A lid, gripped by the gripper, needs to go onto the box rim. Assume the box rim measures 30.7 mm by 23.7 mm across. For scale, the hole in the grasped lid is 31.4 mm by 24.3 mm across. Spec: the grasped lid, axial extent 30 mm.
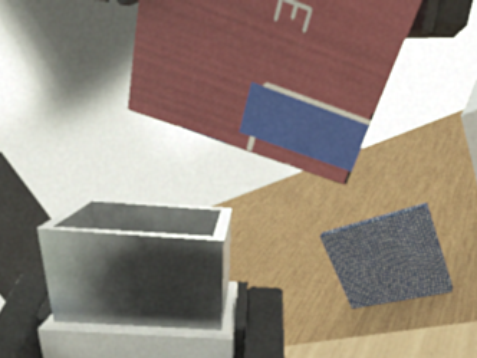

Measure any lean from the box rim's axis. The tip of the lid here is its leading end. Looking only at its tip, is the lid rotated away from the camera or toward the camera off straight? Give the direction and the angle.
Away from the camera, 10°
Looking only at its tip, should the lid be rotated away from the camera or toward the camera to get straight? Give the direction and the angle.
Toward the camera, 10°
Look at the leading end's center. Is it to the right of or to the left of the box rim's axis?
Right
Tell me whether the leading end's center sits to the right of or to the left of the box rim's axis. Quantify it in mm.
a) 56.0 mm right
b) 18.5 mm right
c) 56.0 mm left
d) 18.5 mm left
b
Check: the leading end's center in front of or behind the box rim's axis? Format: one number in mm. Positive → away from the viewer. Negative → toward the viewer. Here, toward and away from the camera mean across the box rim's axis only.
-3.4
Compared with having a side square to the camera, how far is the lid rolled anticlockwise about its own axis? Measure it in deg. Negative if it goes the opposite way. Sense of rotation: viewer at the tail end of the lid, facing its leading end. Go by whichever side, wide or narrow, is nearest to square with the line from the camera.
-3
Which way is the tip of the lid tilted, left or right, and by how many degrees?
Left, 12 degrees
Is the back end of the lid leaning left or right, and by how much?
Right, 12°
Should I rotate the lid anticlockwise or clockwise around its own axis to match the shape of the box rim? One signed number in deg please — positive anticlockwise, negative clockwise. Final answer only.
4
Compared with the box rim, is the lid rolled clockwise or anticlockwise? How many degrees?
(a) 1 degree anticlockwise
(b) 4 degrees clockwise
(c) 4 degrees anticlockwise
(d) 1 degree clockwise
b
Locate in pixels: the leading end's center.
(249, 130)
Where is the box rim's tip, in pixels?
(146, 217)
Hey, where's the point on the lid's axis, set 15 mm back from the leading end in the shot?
(275, 29)
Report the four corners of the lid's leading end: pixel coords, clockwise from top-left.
(127, 110), (172, 85), (338, 144), (345, 186)
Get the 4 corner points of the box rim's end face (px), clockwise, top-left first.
(37, 228), (84, 198), (231, 208), (223, 240)
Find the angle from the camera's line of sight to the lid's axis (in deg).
77 degrees
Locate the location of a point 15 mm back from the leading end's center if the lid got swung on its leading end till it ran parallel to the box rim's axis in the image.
(254, 25)
